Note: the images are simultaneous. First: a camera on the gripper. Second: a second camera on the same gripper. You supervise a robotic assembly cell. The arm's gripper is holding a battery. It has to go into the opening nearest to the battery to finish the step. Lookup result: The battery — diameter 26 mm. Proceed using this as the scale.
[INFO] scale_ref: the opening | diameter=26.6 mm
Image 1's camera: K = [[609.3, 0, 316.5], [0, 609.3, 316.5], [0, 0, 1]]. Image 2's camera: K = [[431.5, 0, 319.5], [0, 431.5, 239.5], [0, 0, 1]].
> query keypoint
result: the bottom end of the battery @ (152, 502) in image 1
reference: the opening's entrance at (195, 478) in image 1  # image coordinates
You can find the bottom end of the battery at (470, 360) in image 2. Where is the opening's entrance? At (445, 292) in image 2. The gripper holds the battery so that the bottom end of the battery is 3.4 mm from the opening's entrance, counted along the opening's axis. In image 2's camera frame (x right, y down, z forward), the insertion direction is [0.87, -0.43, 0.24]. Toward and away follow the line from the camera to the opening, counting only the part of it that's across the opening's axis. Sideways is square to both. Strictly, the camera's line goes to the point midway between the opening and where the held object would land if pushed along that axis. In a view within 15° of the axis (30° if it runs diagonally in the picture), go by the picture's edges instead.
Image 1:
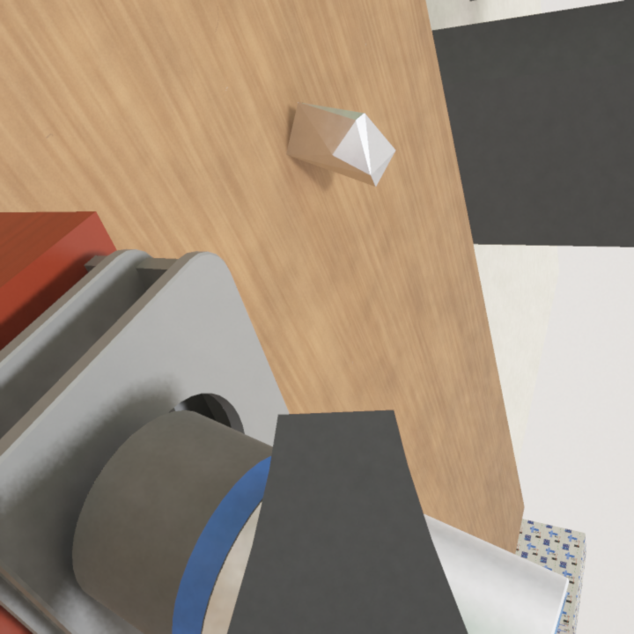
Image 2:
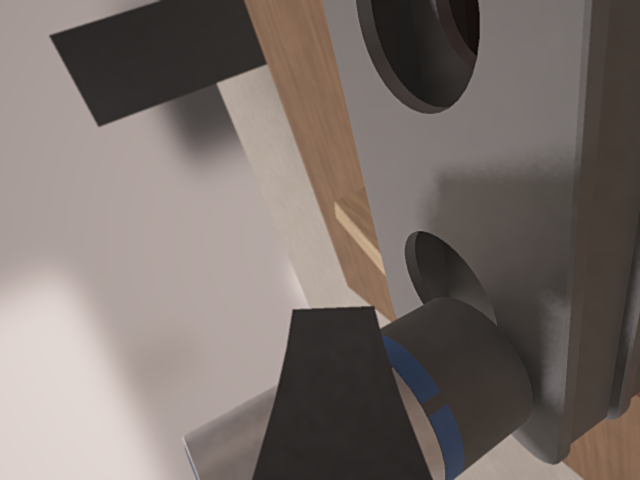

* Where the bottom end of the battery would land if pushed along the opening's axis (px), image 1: (134, 496)
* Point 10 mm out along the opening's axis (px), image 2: (403, 317)

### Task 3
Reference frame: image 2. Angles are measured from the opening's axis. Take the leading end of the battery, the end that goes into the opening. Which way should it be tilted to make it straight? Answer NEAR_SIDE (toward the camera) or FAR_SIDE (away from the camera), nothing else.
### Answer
NEAR_SIDE

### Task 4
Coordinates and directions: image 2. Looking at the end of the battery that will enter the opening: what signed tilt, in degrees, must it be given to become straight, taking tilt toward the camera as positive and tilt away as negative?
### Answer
11°
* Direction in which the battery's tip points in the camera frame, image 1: [-0.85, -0.27, 0.45]
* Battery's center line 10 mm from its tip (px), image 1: (210, 534)
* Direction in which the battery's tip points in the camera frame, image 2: [0.84, -0.34, 0.41]
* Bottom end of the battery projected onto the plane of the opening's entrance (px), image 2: (484, 351)
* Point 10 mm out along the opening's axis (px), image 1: (248, 492)

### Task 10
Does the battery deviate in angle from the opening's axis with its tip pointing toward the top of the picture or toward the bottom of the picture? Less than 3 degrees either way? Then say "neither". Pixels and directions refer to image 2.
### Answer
neither
